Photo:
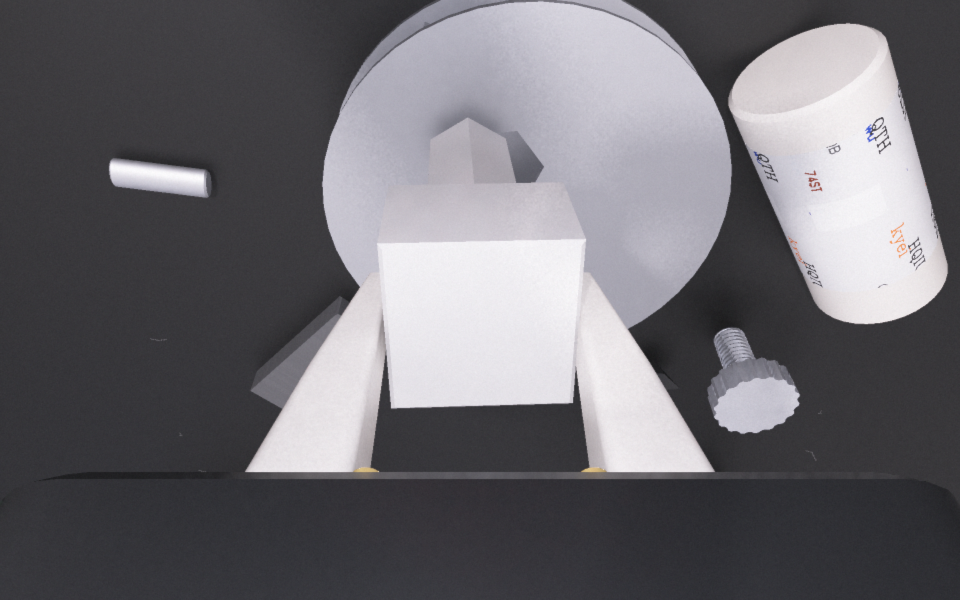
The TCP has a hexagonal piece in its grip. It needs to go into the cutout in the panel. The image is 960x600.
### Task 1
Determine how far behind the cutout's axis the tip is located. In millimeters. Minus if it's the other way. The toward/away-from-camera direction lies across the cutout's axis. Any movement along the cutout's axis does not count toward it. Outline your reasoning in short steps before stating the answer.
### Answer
Tip at [468, 159], cutout at [496, 171]
Gap along the axis ≈ 7.4 mm
Pushed straight in, it lands at [468, 150]
Its miss has a component of 21.0 px toward the viewer
Scale that way ≈ 2.39 px/mm
Offset = 21.0 / 2.39 = 8.8 mm
Final answer: -8.8
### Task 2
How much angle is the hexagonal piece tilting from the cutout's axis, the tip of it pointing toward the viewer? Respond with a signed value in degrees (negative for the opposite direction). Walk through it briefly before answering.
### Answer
If it were straight, the hexagonal piece would be seen about 28° from end-on
It's seen about 19° from end-on
Its back end leans 28 - 19 = 9° toward the viewer, so its tip points away from the viewer
Final answer: -9
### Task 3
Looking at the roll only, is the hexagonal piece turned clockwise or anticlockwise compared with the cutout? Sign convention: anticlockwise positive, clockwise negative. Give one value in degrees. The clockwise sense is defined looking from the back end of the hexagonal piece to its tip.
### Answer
24
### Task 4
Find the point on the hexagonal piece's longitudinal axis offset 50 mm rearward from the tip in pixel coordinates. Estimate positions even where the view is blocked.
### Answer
[472, 215]
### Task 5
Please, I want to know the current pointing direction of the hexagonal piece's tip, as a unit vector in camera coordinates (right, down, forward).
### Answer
[-0.04, -0.51, 0.86]
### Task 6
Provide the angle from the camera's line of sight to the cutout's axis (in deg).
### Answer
29°
